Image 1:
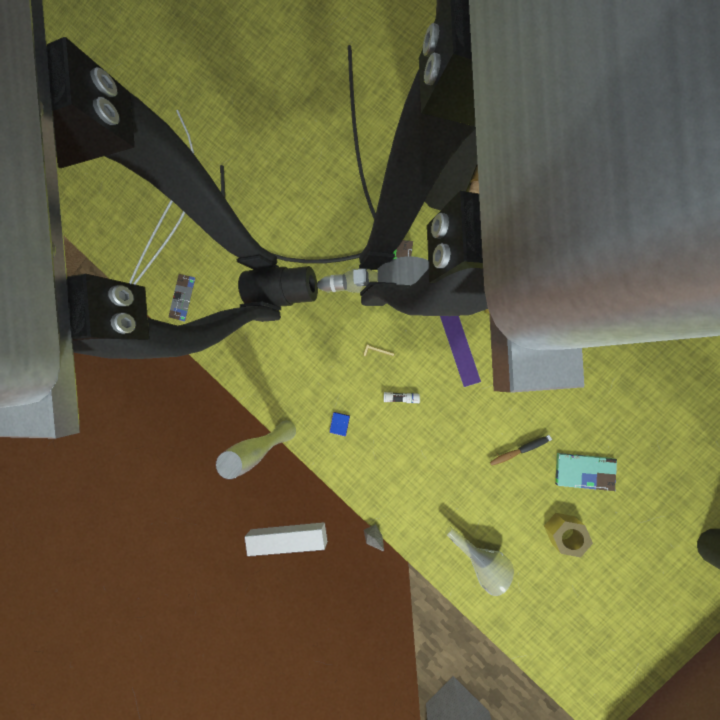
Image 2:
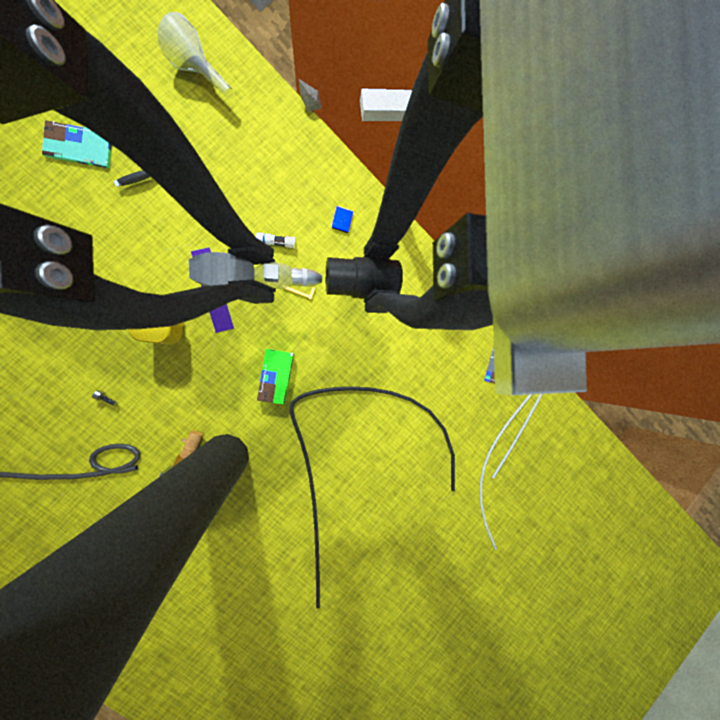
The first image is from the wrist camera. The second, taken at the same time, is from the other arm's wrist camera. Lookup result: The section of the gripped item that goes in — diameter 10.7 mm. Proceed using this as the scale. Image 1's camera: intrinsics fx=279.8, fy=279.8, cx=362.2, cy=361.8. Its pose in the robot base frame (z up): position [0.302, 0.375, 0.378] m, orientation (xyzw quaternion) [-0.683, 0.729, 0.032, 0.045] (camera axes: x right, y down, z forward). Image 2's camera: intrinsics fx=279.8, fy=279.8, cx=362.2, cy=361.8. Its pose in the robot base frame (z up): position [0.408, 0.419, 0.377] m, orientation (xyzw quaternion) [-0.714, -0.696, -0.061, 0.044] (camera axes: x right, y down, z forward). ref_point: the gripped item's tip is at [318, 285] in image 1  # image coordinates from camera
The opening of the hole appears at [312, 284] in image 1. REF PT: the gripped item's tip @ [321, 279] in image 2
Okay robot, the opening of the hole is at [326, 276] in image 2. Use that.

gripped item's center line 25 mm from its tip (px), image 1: [354, 281]
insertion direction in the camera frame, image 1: [-0.98, 0.04, 0.18]
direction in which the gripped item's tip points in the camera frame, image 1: [-0.97, 0.05, 0.22]
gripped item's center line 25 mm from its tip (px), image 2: [280, 276]
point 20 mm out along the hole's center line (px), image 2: [293, 274]
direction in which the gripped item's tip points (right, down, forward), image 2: [0.97, -0.01, 0.26]
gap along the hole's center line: 2.6 mm
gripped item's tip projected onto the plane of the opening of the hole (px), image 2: [326, 279]
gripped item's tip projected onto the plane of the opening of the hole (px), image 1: [315, 285]
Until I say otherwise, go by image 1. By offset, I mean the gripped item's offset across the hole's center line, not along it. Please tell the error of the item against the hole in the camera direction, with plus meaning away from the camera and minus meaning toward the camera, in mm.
+5.1 mm
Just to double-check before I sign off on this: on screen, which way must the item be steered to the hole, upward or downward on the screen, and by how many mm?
Upward, 1.1 mm
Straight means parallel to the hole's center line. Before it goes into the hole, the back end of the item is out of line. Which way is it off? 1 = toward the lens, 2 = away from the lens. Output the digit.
1
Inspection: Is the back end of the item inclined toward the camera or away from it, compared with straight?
The back end is inclined 2.3° toward the camera.
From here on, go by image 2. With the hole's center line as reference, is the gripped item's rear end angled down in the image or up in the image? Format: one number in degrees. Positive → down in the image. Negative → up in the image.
-0.5
